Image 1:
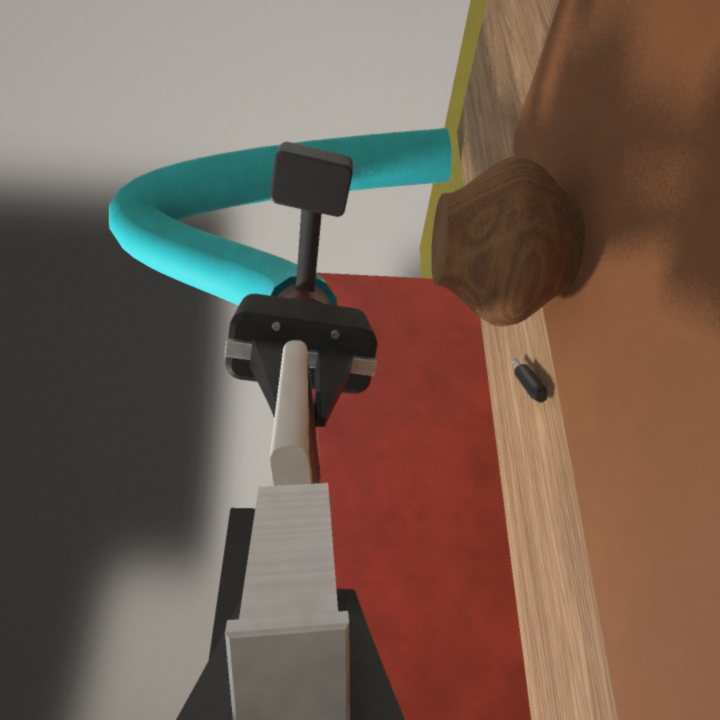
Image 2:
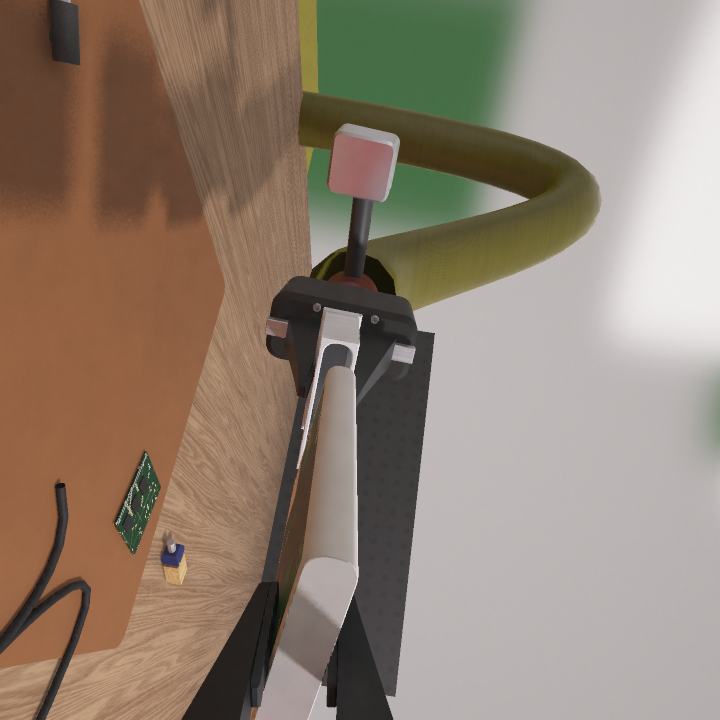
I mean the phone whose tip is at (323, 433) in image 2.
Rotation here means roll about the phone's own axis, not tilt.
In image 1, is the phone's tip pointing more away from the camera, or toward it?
toward

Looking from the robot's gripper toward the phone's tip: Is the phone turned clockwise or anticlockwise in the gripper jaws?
clockwise

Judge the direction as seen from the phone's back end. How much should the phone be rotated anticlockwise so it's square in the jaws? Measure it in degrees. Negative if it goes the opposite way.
+15

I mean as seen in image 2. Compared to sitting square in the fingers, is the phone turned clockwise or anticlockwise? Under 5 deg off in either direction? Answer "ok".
clockwise
